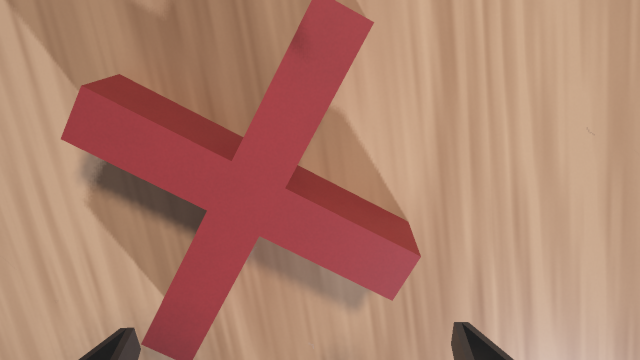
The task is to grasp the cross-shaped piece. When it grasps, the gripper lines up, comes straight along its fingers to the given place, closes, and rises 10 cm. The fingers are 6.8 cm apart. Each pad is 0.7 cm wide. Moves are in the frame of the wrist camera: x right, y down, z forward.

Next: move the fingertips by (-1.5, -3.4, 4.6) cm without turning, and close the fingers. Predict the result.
It's held firmly, and lifts cleanly.
